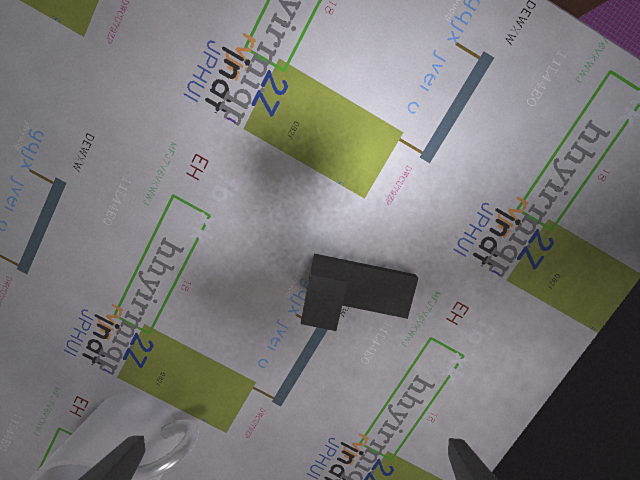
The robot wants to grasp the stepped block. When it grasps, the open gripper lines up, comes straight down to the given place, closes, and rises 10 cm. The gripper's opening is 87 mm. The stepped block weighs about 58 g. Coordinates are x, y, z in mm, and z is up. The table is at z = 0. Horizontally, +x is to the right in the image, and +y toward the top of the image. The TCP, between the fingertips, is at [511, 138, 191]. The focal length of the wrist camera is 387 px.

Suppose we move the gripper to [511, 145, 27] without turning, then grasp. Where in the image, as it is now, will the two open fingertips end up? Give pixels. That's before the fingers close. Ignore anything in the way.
[253, 270] and [378, 269]

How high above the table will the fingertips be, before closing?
27 mm

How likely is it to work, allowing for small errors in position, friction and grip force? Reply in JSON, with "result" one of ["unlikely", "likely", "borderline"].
{"result": "likely"}
